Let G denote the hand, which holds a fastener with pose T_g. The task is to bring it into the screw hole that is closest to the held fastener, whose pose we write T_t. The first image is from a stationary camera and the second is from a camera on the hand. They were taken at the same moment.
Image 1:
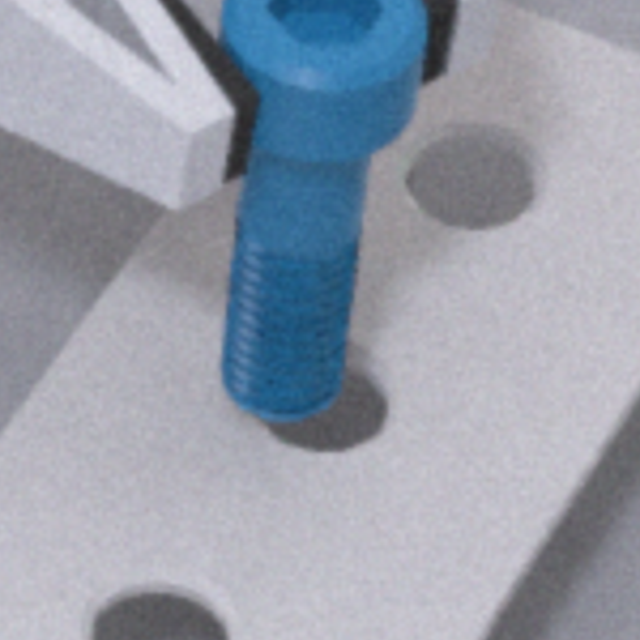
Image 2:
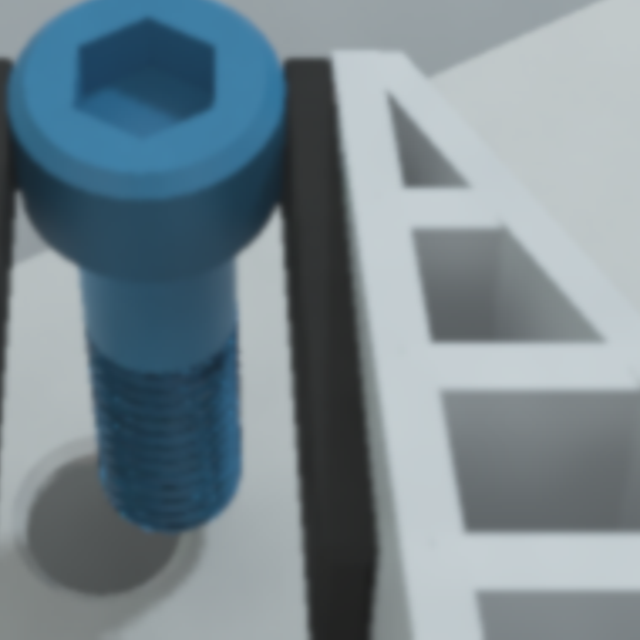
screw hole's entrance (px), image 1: [322, 393]
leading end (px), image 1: [280, 379]
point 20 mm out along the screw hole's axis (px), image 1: [346, 175]
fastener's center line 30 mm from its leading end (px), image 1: [321, 40]
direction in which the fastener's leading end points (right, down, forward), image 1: [-0.05, 0.63, 0.77]
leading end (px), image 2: [171, 471]
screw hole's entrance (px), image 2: [103, 515]
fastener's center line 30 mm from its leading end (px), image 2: [147, 115]
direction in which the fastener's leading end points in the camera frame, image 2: [0.04, 0.73, 0.68]
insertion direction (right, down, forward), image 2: [0.03, 0.73, 0.69]
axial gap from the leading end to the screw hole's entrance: 4 mm
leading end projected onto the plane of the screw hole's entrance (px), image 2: [173, 509]
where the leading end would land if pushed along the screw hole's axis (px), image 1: [276, 420]
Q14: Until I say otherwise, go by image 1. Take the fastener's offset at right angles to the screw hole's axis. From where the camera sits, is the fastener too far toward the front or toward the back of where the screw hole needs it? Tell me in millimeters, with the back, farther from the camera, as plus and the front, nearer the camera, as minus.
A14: -3 mm
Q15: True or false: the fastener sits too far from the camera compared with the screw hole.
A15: False
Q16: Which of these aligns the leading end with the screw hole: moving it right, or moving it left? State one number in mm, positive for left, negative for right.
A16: -3
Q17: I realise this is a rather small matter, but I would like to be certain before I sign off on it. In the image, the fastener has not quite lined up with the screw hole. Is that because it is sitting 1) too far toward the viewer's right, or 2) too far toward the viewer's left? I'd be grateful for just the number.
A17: 2
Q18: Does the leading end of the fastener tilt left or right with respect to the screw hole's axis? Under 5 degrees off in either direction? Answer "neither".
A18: neither
